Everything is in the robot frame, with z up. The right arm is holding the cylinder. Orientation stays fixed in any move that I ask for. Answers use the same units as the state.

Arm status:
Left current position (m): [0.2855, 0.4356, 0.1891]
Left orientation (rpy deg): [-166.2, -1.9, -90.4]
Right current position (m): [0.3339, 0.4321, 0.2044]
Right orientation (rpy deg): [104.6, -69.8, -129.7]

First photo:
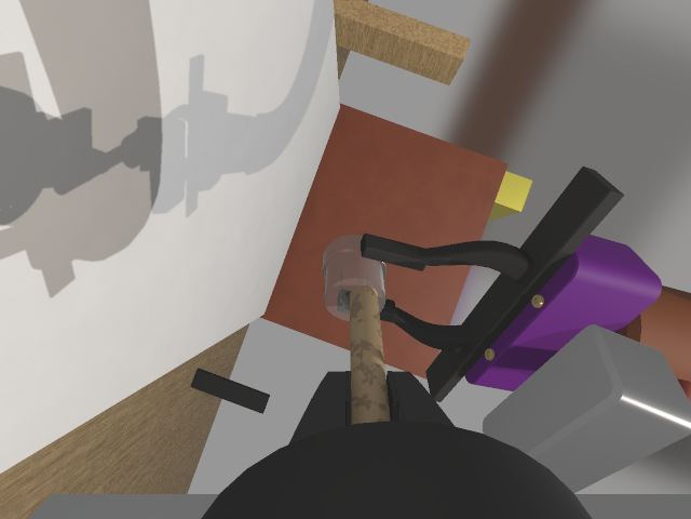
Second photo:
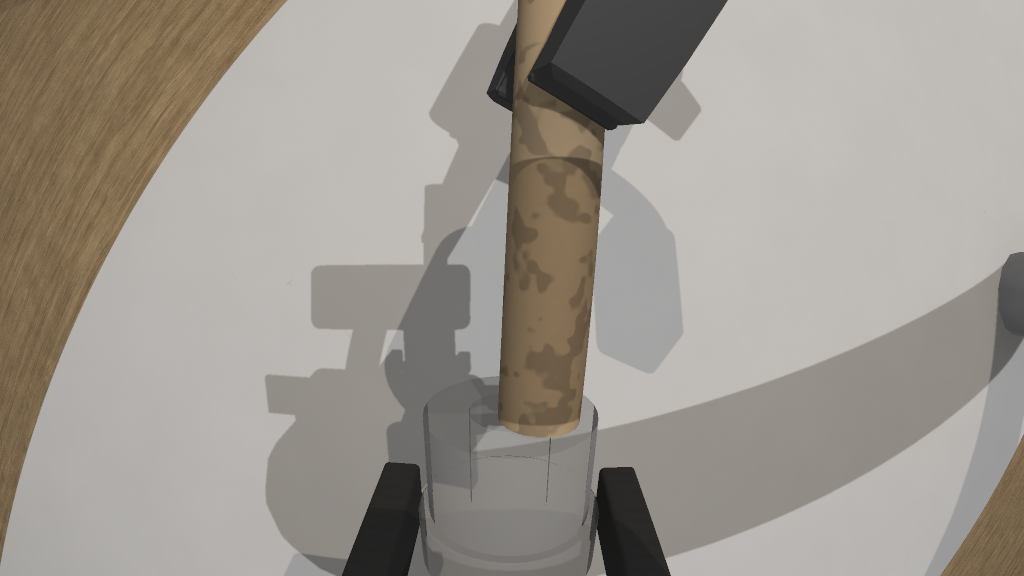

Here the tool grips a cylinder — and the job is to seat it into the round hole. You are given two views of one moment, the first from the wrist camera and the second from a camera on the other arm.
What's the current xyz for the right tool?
[0.3339, 0.4321, 0.2044]

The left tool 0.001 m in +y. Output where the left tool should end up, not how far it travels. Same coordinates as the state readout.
[0.2855, 0.4366, 0.1891]
